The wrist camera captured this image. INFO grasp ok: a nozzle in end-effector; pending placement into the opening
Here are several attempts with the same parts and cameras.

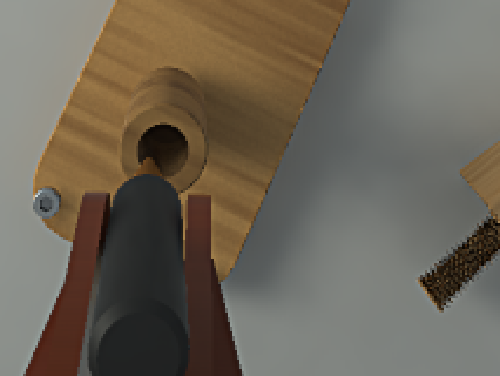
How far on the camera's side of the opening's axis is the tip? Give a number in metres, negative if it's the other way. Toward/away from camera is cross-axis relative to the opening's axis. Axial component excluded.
0.0026
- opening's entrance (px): (163, 150)
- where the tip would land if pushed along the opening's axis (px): (153, 134)

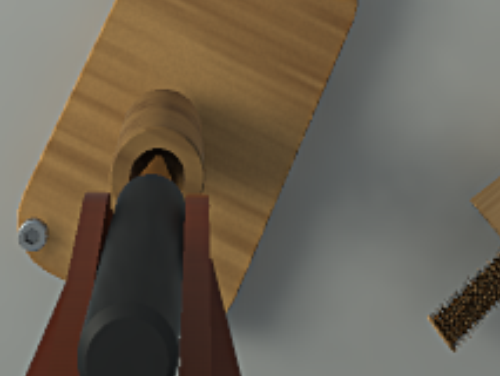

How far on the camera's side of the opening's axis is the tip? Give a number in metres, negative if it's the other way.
0.0042
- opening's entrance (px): (157, 177)
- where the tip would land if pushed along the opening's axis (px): (159, 151)

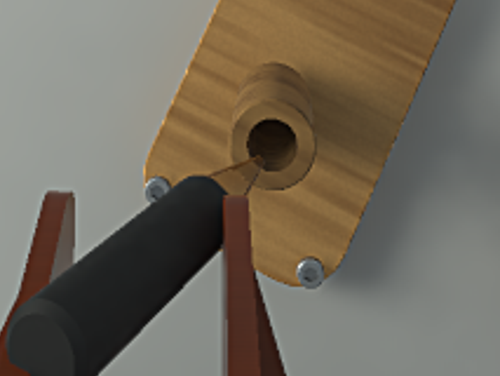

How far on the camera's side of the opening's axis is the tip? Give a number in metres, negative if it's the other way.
0.0038
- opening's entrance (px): (272, 145)
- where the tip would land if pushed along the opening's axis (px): (262, 123)

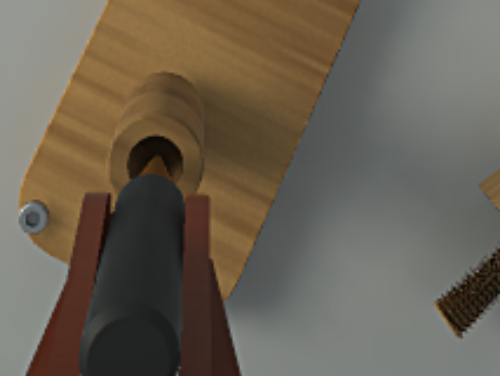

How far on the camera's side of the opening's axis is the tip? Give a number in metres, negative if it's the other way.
0.0013
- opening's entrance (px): (155, 165)
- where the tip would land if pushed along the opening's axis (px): (157, 157)

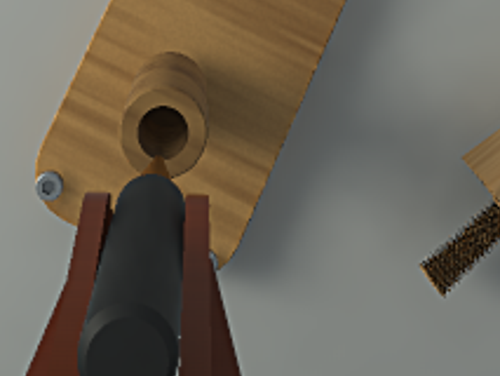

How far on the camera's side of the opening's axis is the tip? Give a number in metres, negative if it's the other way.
0.0000
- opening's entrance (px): (162, 132)
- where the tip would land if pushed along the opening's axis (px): (162, 132)

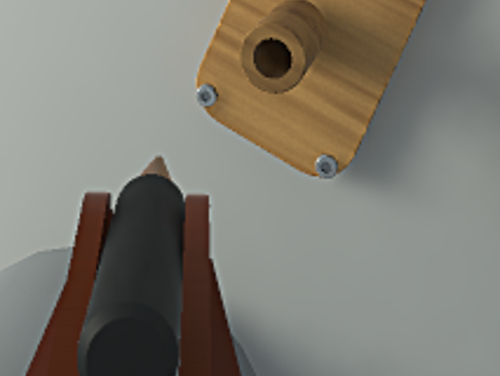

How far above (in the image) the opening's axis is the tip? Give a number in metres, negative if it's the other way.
0.0002
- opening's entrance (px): (272, 58)
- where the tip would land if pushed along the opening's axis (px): (255, 56)

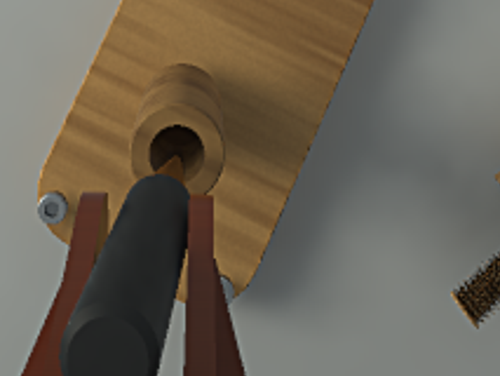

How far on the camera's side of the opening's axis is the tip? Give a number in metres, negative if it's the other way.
-0.0003
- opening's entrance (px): (176, 154)
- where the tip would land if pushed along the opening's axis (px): (176, 156)
